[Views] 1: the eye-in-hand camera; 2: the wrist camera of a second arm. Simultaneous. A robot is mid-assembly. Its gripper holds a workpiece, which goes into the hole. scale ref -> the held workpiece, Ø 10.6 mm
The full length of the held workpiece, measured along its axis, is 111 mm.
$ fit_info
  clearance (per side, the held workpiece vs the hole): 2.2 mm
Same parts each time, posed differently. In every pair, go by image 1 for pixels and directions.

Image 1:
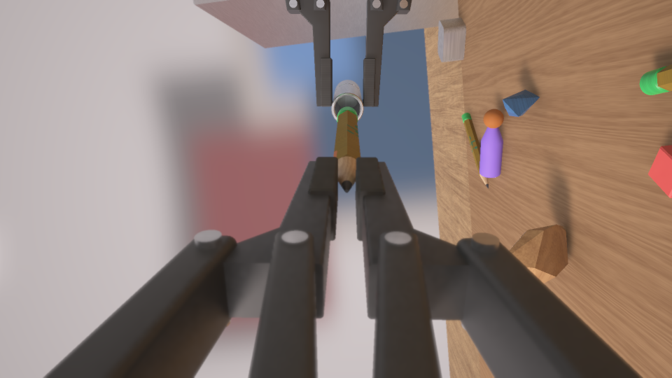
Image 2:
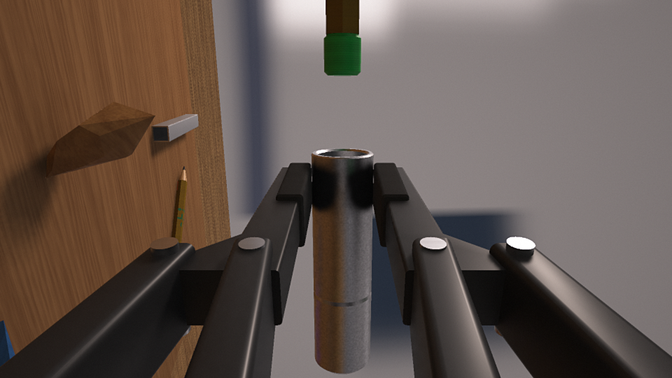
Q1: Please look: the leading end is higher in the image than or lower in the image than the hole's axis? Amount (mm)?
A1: 0 mm
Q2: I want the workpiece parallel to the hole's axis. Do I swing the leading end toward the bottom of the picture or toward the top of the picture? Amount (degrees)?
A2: 0.0°
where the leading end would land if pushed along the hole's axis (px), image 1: (347, 109)

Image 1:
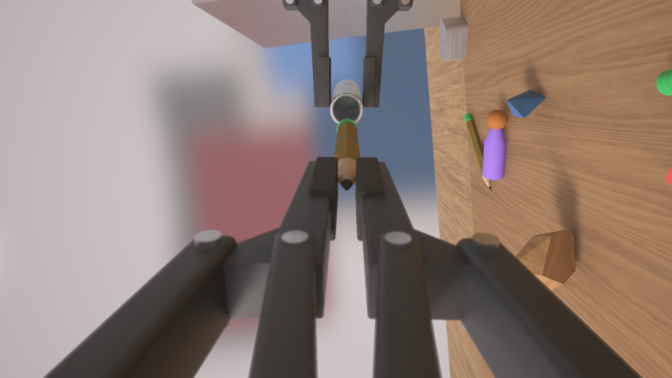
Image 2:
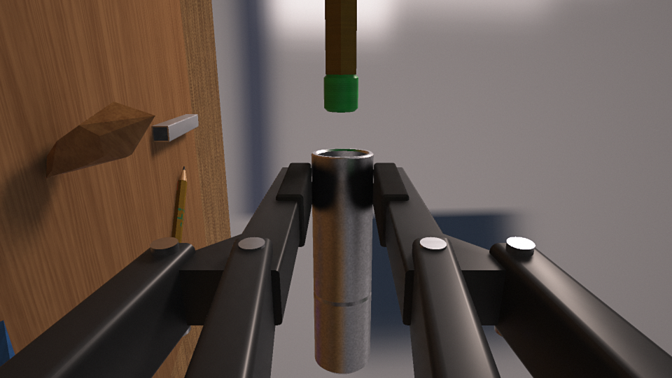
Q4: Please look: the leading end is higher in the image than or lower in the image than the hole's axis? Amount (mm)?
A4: 8 mm lower
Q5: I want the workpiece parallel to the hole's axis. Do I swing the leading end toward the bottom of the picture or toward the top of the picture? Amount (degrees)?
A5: 3.6° up
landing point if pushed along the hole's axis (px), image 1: (347, 123)

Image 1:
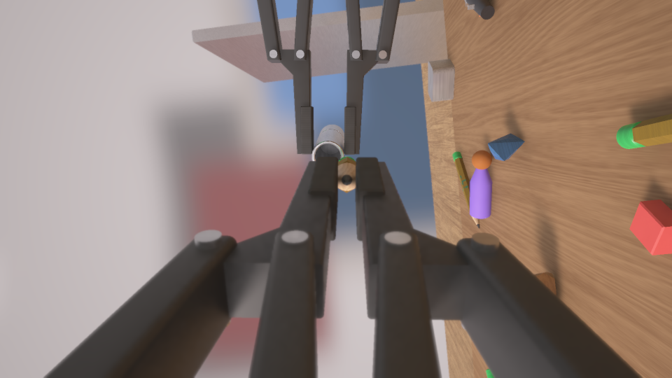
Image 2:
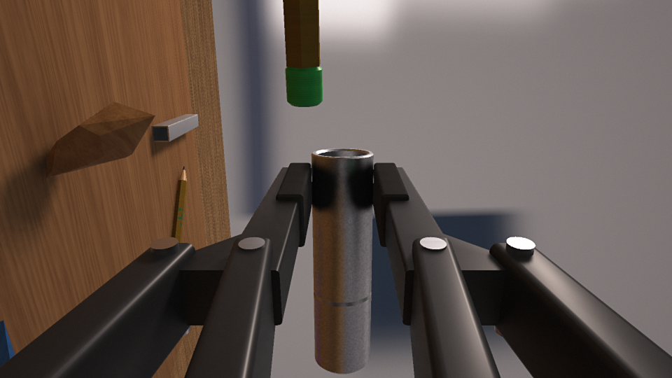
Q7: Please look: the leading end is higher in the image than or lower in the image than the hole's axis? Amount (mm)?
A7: 2 mm lower
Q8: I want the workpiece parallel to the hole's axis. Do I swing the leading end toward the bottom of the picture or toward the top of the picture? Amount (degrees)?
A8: 11.3° up
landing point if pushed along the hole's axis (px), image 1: (347, 160)

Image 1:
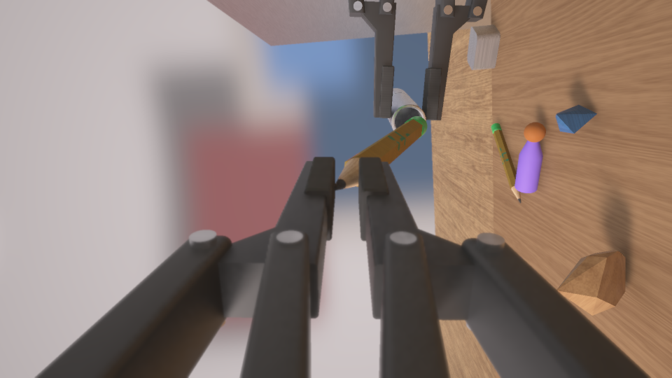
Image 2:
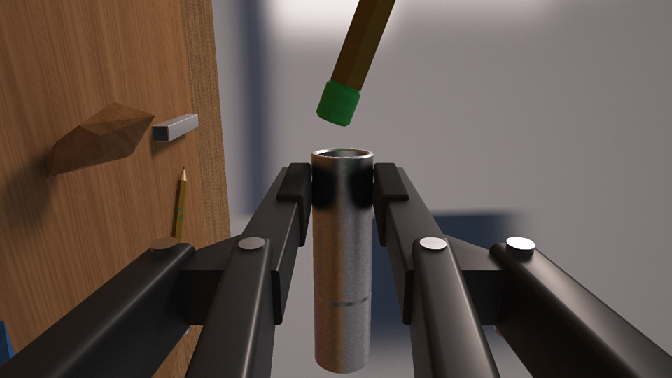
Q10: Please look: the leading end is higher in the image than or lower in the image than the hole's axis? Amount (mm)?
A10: 0 mm
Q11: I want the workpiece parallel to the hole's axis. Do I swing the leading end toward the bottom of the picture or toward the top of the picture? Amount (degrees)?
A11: 2.1° up
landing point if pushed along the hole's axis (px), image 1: (414, 122)

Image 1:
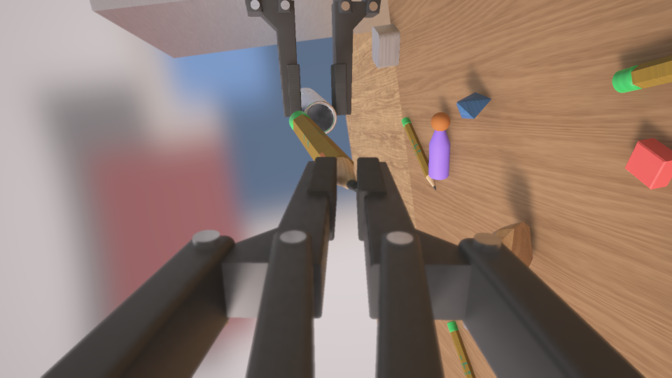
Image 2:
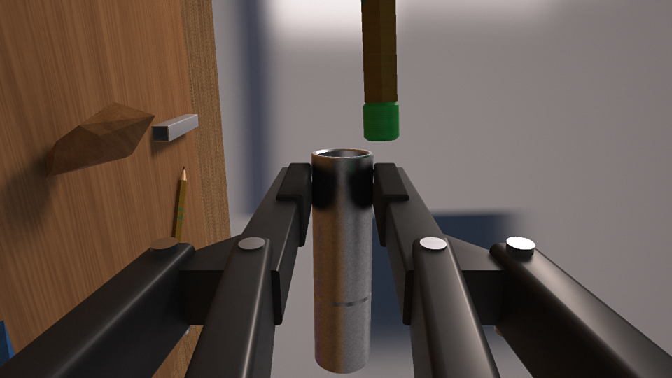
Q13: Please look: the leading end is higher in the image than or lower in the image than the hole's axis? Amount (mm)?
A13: 0 mm
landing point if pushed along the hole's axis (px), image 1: (298, 119)

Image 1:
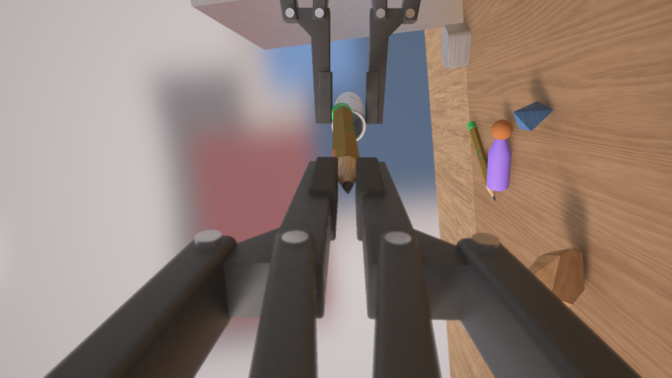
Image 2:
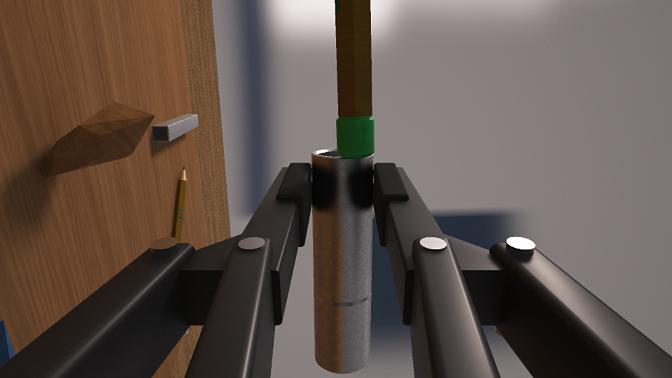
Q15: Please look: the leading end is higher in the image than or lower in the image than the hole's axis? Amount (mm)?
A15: 8 mm higher
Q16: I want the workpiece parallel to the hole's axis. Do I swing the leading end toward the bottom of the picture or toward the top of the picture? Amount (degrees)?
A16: 1.3° down
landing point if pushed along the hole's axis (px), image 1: (341, 111)
